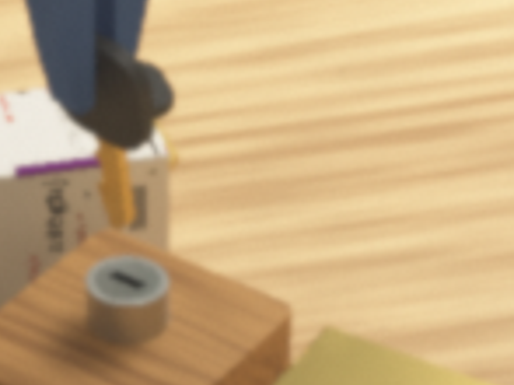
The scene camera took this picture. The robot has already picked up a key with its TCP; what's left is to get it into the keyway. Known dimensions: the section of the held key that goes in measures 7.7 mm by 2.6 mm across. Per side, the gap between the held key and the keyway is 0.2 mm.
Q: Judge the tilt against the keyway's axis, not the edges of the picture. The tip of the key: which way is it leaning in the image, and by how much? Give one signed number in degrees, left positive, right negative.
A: -5°
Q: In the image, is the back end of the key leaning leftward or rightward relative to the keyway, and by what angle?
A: Leftward, 5°
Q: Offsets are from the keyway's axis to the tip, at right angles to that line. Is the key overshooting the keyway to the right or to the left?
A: left
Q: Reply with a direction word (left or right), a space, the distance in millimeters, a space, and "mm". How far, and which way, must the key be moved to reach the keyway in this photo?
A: right 1.7 mm
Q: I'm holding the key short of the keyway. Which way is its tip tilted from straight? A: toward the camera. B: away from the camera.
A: B
